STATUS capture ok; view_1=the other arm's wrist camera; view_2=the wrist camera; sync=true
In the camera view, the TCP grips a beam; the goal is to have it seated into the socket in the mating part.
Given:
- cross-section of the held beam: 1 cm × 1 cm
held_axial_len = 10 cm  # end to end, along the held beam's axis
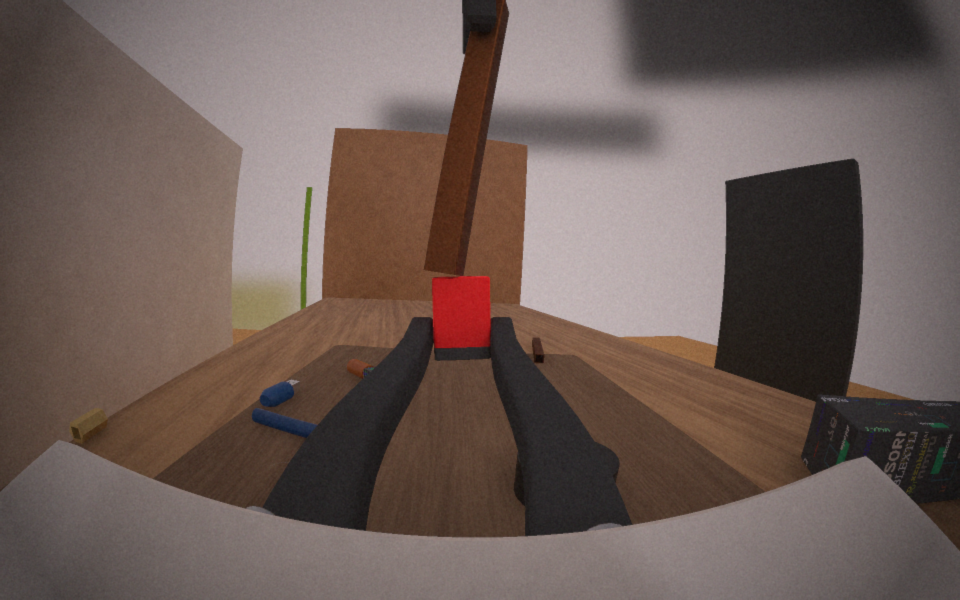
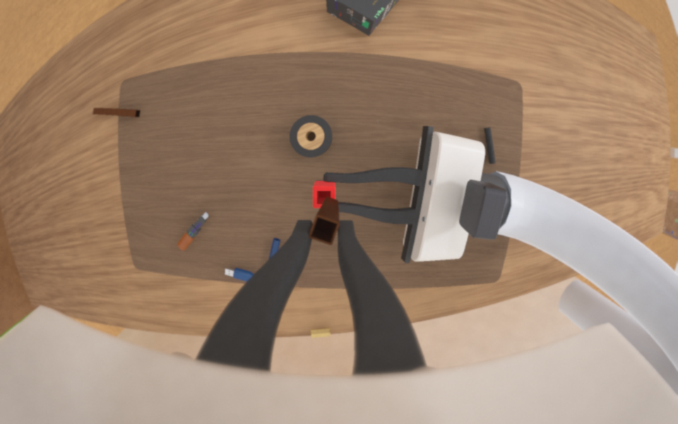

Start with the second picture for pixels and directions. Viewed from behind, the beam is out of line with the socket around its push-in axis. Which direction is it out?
Clockwise

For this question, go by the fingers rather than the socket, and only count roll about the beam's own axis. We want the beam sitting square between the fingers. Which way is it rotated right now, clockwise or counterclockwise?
Right now it's rotated clockwise, by 19°.

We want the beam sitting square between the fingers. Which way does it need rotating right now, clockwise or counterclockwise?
It needs rotating counterclockwise, by 19°.

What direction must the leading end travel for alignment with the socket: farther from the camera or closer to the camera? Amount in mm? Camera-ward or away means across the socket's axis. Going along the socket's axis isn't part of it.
closer, 4 mm

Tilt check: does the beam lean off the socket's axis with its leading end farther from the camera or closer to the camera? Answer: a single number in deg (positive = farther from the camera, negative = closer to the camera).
10

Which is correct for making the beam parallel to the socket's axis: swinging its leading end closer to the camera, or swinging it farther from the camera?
closer

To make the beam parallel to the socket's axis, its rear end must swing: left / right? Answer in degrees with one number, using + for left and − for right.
-1
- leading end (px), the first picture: x=443, y=273
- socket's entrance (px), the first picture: x=459, y=276
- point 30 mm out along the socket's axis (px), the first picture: x=458, y=183
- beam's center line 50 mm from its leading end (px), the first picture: x=470, y=119
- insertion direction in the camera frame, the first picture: [0.02, 1.00, 0.08]
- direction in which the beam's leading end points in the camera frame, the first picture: [-0.16, 0.98, 0.06]
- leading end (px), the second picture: x=330, y=204
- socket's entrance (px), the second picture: x=323, y=197
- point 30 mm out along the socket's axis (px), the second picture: x=321, y=209
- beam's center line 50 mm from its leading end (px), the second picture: x=328, y=213
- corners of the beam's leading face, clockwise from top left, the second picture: x=326, y=196, x=338, y=200, x=334, y=212, x=322, y=208
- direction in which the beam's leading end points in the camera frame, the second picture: [0.00, -0.13, 0.99]
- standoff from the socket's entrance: 1 mm
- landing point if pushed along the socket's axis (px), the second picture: x=330, y=203
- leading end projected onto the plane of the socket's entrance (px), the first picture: x=444, y=277

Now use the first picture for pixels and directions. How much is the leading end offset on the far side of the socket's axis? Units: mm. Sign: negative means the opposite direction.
-5
